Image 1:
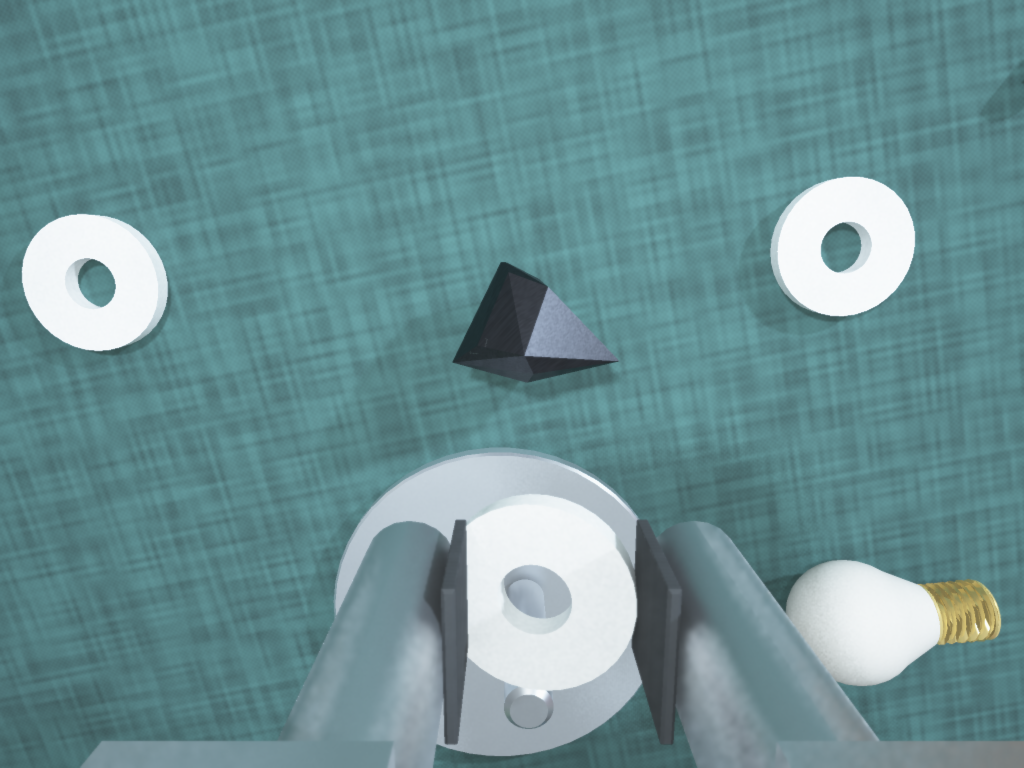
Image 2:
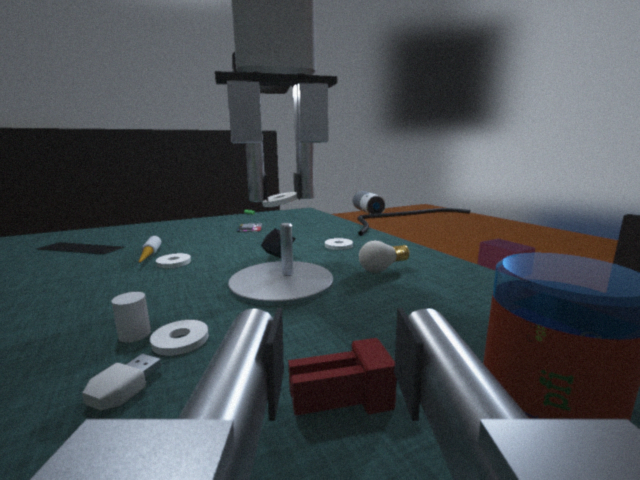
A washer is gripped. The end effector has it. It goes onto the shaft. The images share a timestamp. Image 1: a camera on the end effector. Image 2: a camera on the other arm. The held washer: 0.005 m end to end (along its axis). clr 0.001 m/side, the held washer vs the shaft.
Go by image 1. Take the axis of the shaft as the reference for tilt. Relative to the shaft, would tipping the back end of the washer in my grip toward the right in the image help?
Yes
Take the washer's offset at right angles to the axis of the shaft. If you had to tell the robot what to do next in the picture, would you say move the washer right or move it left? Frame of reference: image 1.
I'd say move it left.
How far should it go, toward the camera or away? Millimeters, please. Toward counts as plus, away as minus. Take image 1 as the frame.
-32.1 mm
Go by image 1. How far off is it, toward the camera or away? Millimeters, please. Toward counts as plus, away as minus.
+32.1 mm
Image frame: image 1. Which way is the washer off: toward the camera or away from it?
Toward the camera, 32.1 mm.
